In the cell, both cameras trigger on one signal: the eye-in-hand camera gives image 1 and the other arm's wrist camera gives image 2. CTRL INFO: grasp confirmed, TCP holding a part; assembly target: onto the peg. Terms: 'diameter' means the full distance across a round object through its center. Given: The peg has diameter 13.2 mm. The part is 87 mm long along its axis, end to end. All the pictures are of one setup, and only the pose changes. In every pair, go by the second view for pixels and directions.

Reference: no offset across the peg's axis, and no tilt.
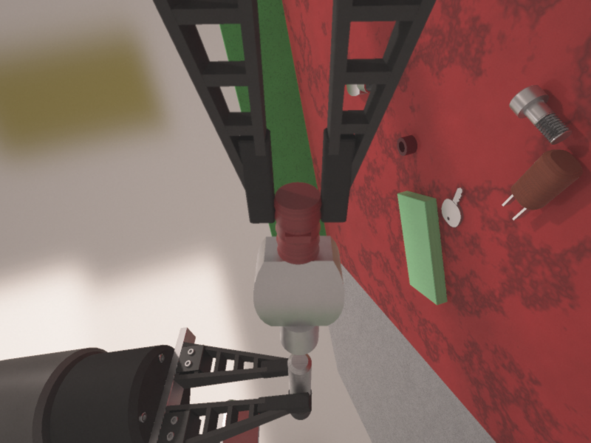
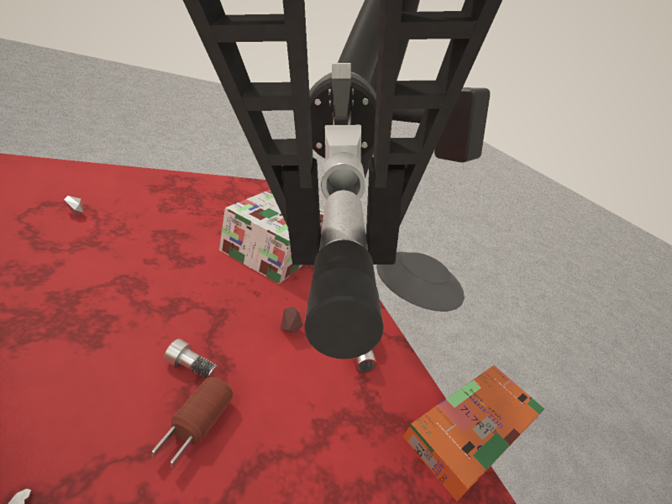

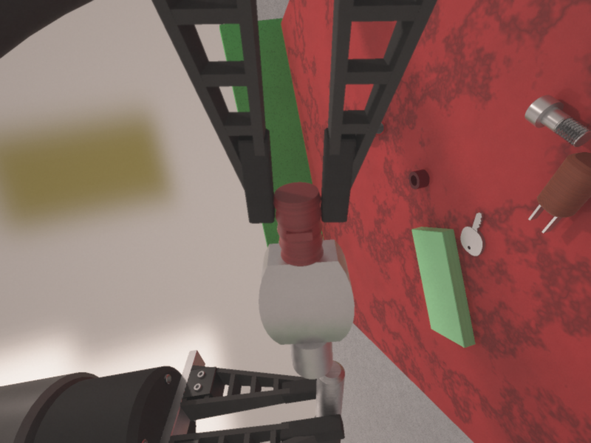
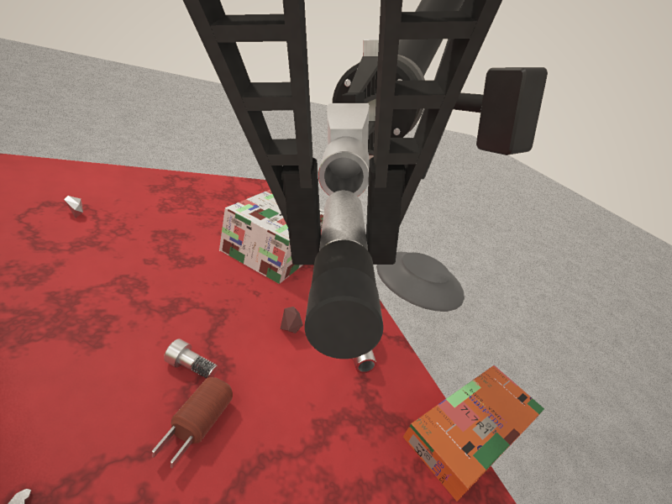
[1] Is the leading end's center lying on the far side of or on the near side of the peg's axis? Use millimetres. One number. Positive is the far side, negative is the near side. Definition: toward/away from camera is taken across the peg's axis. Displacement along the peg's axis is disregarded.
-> -9

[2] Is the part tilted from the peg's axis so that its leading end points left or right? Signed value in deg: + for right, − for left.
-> -2.9

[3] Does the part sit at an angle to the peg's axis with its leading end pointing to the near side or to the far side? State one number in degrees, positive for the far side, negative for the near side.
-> 4.1

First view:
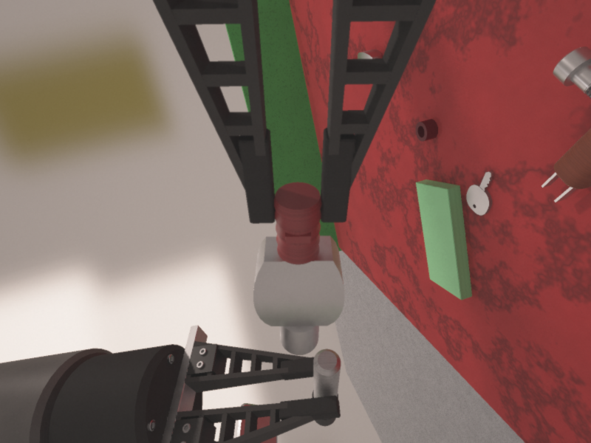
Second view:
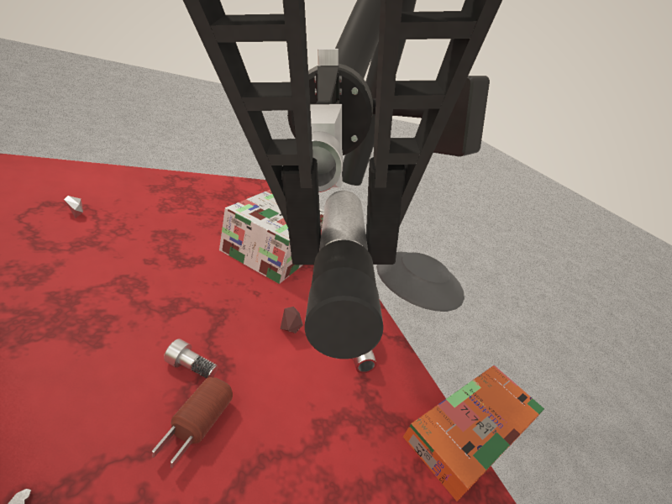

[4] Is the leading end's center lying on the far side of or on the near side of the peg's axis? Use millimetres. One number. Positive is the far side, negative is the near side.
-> -12

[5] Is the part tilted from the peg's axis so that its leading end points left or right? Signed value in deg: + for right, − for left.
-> -0.3

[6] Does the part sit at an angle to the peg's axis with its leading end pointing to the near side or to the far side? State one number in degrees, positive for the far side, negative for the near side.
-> -1.3

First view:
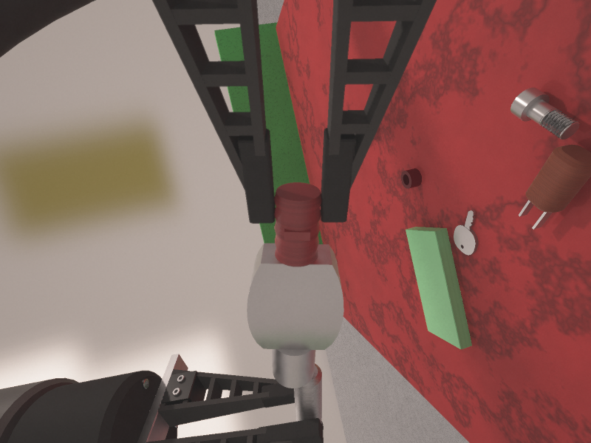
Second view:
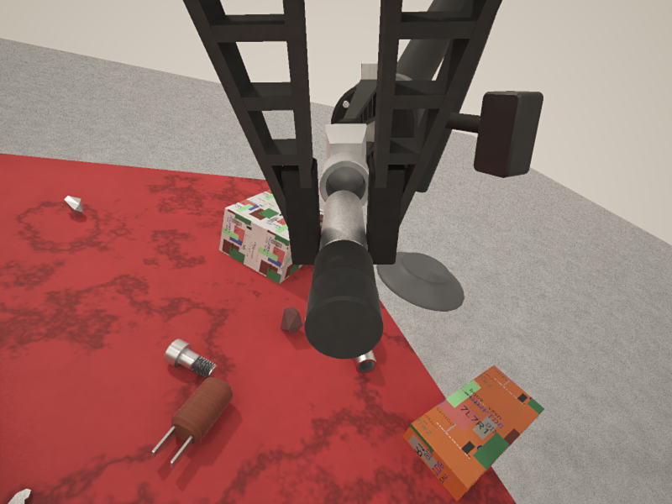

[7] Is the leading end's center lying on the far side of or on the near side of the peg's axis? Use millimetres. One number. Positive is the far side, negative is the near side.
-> -6

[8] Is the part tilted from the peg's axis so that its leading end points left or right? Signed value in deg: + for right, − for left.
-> -0.5

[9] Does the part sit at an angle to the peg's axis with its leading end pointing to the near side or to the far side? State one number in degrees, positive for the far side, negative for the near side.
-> -3.2

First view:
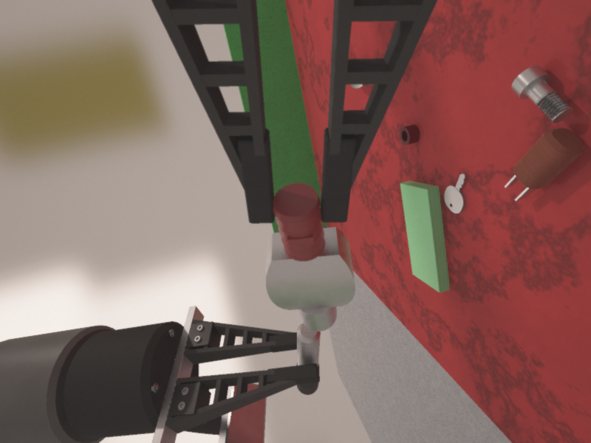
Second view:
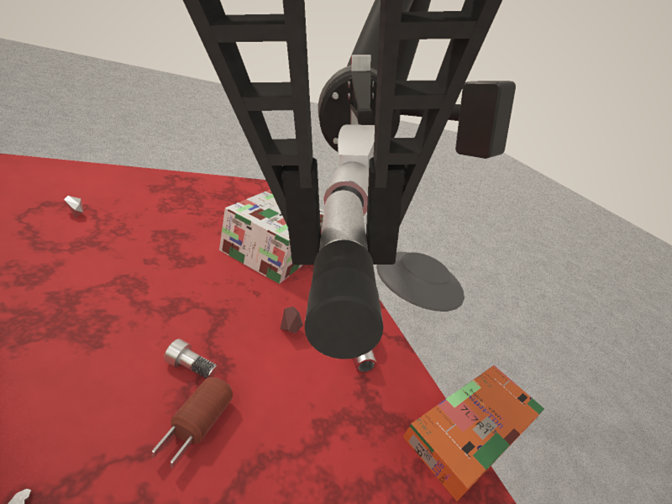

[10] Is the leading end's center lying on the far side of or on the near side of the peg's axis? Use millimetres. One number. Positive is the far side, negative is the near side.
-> 5

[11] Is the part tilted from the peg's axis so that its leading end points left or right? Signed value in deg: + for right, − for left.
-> -9.4

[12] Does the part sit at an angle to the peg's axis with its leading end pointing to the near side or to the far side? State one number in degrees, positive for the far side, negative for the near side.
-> 7.1

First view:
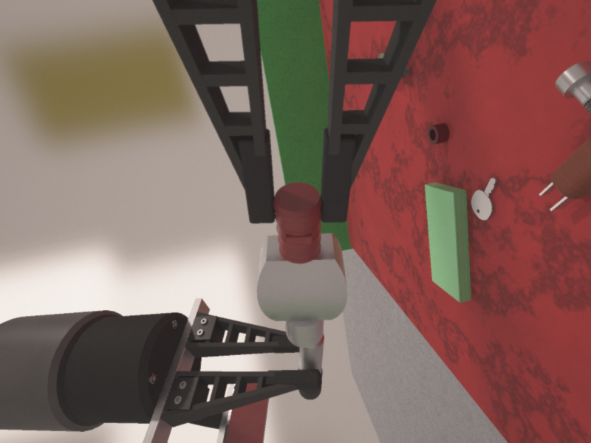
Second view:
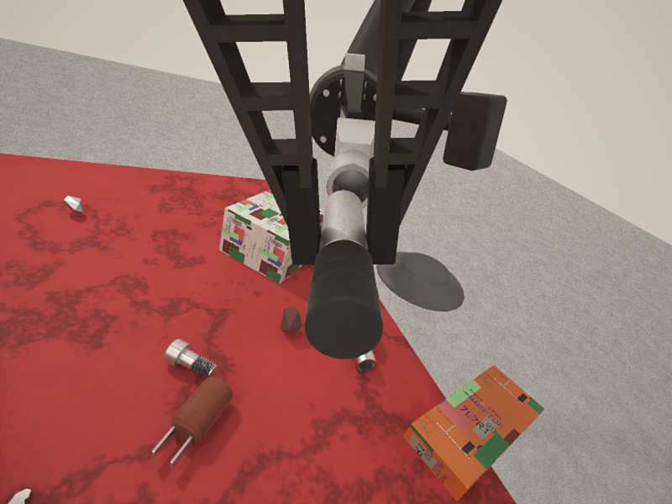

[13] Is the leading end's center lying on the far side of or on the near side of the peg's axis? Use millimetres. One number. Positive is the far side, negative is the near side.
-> -3

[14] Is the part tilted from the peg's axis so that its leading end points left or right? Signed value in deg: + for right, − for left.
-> -2.7

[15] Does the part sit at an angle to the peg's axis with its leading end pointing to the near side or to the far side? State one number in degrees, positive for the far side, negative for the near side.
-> 1.5
